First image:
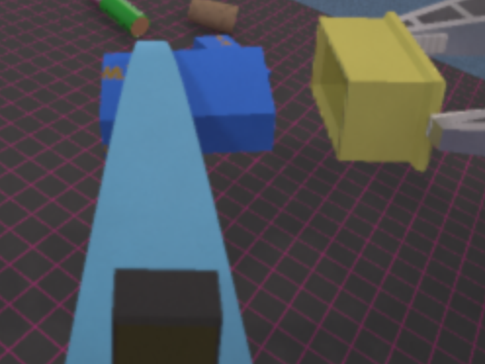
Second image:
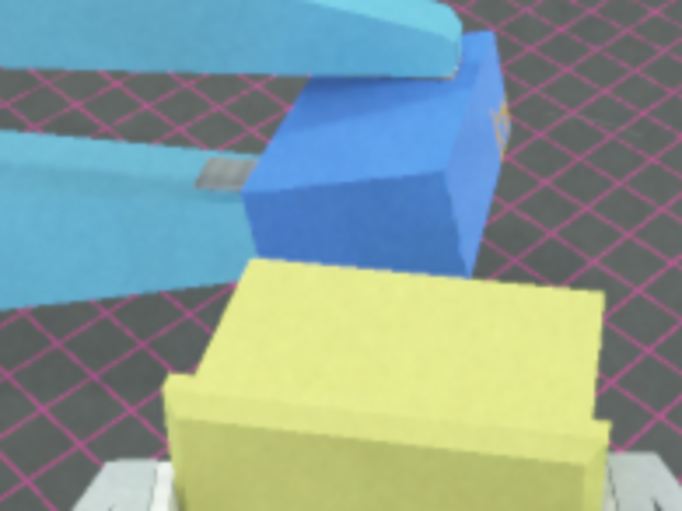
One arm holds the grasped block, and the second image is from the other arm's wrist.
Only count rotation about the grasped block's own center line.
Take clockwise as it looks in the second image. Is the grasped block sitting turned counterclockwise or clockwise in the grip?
counterclockwise
